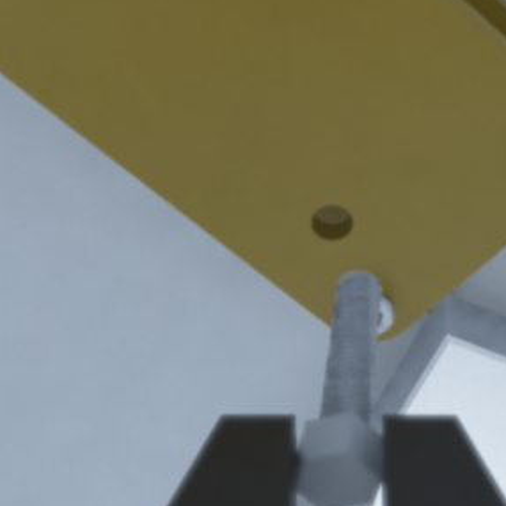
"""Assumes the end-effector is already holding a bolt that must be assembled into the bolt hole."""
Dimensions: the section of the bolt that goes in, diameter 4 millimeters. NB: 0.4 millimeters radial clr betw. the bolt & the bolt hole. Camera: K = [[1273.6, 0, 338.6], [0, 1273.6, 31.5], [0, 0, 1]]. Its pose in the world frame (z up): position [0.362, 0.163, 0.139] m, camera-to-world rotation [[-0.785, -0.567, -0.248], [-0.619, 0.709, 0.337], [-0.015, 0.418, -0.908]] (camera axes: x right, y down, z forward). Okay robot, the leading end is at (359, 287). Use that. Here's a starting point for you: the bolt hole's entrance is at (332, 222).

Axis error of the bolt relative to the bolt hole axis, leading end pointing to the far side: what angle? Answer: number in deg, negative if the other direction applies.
0

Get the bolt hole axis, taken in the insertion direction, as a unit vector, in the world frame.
[0.00, 0.00, -1.00]

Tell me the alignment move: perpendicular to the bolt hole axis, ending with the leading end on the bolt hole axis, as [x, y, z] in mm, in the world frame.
[-4.4, 10.5, 0.0]

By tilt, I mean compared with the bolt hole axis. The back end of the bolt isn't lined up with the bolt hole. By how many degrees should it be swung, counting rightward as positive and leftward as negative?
+4°

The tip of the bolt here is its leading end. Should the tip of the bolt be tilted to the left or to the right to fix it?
The tip should be tilted to the left.

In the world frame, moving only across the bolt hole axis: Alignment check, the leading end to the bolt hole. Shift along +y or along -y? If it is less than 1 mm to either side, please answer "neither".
+y

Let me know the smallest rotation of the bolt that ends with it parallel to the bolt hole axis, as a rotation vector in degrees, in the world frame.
[2, -3, 0]

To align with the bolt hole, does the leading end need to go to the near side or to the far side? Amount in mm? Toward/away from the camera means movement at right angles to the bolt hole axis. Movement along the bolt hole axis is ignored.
Far side, 11.0 mm

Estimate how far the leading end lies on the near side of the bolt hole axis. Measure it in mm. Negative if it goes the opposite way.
11.0

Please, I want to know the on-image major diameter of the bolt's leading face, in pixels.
45 px

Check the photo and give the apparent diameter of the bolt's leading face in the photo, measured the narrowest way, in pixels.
36 px

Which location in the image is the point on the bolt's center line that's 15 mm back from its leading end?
(346, 401)

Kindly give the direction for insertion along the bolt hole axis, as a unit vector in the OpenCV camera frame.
[0.02, -0.42, 0.91]

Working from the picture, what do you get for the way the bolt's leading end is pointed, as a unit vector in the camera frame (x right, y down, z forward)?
[0.08, -0.42, 0.91]

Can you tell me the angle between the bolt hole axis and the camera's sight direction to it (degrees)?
33°

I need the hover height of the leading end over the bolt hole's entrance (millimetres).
27.2 mm

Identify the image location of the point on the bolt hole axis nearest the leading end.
(326, 384)

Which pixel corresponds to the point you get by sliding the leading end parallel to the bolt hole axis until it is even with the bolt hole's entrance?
(359, 137)
